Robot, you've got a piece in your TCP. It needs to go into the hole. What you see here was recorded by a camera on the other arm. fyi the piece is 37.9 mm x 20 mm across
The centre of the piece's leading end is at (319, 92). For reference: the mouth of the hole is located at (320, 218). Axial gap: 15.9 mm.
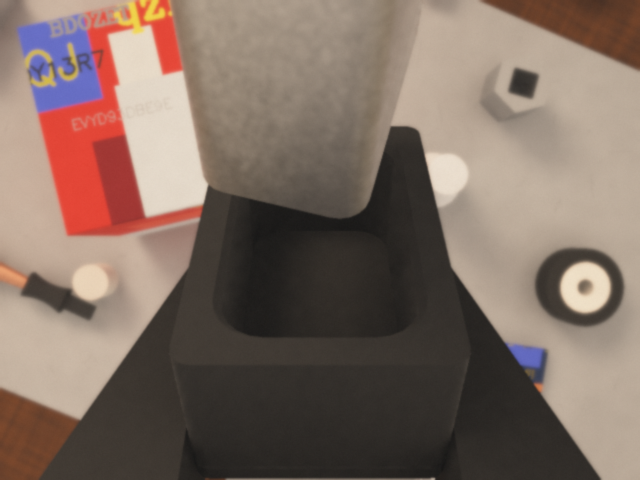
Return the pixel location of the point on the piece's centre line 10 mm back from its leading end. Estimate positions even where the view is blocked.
(322, 27)
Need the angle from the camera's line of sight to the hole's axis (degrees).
52
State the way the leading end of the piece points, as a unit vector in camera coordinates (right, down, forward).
[-0.03, 0.56, 0.83]
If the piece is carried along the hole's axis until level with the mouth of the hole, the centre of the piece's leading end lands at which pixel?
(319, 193)
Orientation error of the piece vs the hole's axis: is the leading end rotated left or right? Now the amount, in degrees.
2° left
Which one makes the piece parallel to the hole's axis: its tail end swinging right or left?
left
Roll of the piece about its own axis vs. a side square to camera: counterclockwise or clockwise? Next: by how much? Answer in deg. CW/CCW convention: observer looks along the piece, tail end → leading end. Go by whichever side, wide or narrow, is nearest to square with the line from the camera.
14° clockwise
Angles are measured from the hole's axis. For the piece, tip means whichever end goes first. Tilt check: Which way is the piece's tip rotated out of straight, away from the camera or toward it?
The tip is rotated 16° away from the camera.
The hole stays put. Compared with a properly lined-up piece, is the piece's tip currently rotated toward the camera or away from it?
The tip is rotated 16° away from the camera.
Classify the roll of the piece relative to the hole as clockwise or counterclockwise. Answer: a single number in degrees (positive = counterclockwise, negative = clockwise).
-15
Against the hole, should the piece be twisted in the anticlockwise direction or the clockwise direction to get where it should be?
anticlockwise
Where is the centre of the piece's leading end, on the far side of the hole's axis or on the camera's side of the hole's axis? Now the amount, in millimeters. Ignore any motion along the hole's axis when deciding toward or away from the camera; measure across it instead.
6 mm to the far side
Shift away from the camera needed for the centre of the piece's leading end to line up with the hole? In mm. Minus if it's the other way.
-6
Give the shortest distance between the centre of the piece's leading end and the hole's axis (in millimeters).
6
